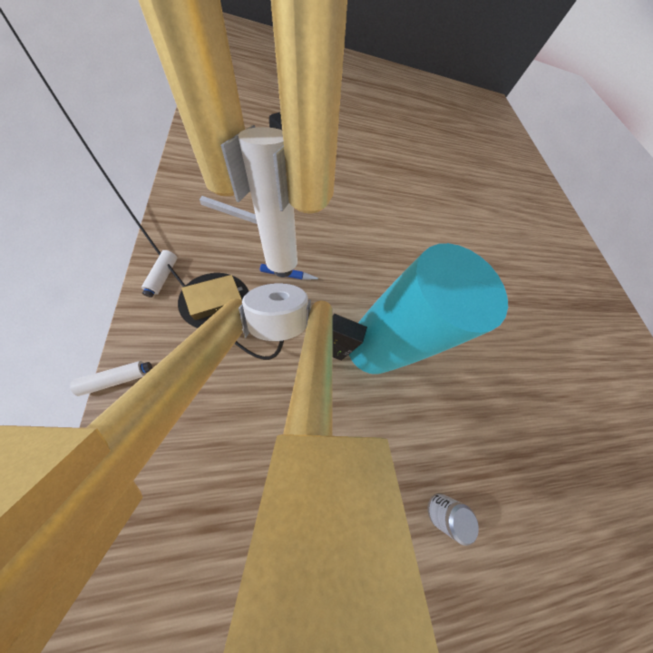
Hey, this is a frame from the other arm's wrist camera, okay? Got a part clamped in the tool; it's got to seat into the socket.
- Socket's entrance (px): (279, 295)
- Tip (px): (283, 271)
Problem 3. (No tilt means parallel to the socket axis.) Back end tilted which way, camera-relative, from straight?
Toward the camera.
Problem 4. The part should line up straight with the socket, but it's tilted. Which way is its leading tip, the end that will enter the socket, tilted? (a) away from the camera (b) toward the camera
a
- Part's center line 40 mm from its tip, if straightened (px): (273, 165)
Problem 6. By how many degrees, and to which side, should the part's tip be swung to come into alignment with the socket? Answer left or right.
3 degrees, left
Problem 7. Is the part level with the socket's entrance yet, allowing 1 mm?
No
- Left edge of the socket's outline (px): (269, 296)
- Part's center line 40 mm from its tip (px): (269, 175)
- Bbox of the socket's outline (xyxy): [269, 291, 288, 300]
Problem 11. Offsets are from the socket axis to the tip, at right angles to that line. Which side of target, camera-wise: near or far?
Near.
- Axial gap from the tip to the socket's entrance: 16.6 mm
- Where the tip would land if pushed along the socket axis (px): (286, 302)
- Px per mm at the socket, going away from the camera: 0.9
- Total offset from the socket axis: 8.2 mm
